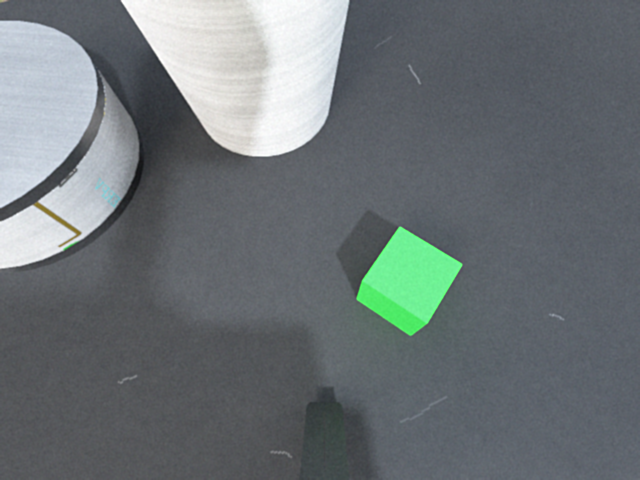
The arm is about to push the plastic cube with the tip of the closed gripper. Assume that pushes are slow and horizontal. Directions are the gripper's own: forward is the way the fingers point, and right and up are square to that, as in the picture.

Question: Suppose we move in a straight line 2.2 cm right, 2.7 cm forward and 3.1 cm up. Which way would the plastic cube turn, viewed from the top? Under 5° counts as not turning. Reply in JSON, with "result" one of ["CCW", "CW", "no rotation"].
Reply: {"result": "CW"}
